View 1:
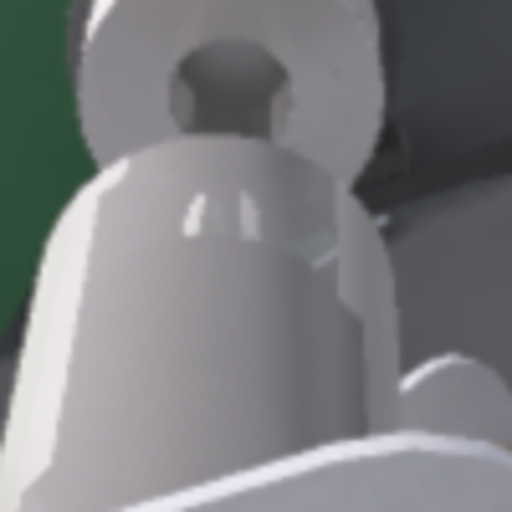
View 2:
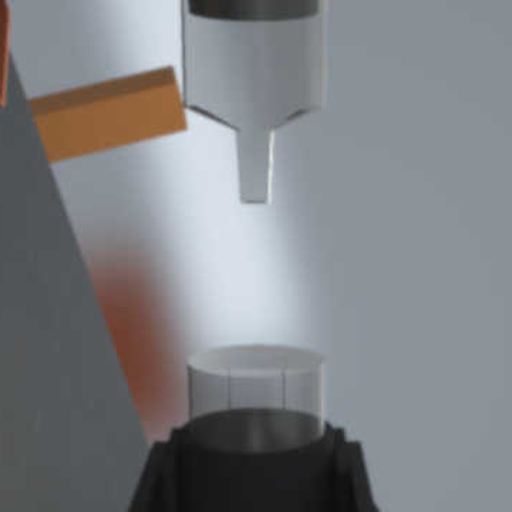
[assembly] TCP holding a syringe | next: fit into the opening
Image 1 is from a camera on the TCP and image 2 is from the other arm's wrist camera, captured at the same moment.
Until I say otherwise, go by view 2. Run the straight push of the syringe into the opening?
Yes. It's lined up and straight, so push it straight in.
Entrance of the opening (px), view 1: (231, 97)
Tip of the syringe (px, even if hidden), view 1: (222, 219)
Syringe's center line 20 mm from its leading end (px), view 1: (213, 357)
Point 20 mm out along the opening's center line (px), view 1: (223, 205)
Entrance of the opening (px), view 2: (256, 359)
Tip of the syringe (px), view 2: (255, 202)
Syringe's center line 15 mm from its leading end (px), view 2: (254, 89)
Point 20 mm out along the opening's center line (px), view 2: (255, 219)
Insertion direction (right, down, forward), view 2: [0.00, 0.97, 0.22]
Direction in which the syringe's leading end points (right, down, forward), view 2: [0.00, 0.97, 0.22]
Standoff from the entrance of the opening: 22.4 mm
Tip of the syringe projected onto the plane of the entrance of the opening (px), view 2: (256, 359)
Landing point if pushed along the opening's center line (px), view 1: (231, 97)

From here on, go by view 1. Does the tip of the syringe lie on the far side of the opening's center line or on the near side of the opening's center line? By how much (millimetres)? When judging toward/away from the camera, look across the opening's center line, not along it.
0.0 mm
